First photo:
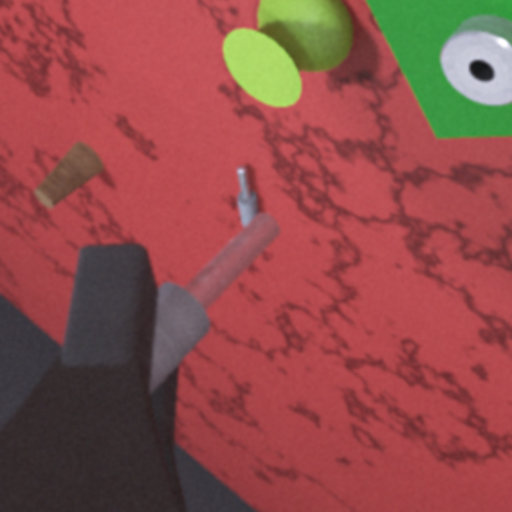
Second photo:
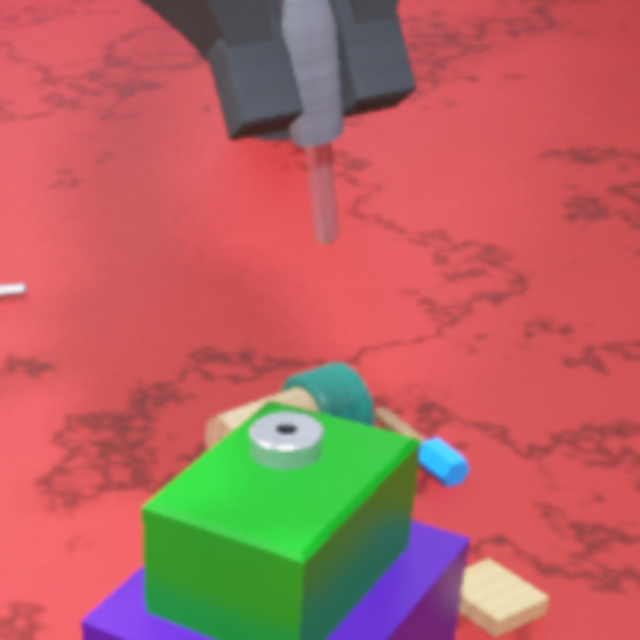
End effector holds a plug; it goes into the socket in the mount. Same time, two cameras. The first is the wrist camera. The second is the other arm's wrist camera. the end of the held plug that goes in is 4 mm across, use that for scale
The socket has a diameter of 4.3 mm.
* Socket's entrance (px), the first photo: (481, 70)
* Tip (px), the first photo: (270, 222)
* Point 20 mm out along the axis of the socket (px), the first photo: (420, 152)
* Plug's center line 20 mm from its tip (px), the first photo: (173, 319)
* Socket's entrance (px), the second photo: (286, 429)
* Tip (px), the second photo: (327, 240)
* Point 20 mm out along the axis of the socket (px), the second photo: (291, 334)
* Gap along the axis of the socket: 41.7 mm
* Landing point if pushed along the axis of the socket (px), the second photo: (313, 454)
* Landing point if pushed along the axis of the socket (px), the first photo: (419, 46)
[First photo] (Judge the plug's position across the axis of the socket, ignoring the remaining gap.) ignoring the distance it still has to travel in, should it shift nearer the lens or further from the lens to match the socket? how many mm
nearer the lens, 3.7 mm
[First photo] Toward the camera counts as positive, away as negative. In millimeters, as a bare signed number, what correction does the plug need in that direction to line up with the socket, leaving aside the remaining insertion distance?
3.7
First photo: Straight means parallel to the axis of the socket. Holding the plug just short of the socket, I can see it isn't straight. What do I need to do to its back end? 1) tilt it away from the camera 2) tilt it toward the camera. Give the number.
1
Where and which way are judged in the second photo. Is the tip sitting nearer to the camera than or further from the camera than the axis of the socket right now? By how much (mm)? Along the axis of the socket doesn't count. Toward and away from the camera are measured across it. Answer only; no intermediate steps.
Nearer, 9.2 mm
